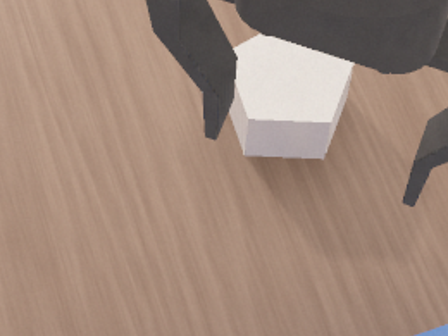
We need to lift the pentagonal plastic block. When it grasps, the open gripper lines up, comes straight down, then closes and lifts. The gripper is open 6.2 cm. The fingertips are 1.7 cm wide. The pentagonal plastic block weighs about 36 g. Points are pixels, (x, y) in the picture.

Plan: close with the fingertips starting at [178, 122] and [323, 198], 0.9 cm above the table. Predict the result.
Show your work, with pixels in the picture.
Way in: clear.
The fingers overlap it by 1.7 cm from their tips.
They meet a corner or a slope.
That's too steep for friction to hold.
Answer: It slips out as the fingers close.
